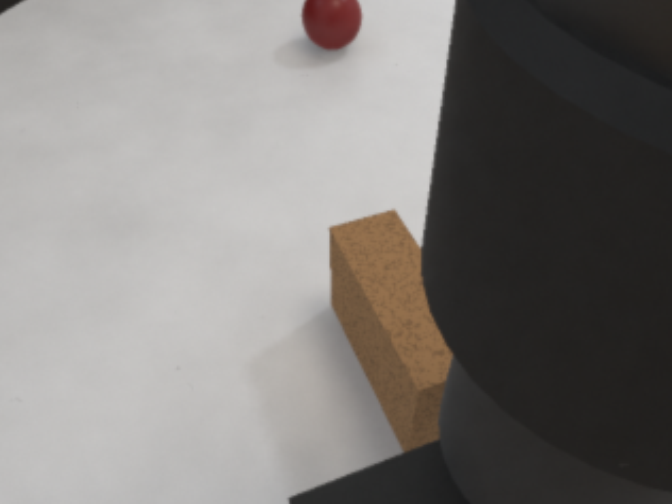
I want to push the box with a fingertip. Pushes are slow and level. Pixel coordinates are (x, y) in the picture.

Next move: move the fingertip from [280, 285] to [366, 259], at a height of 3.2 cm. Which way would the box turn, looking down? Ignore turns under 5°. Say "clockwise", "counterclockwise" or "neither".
clockwise
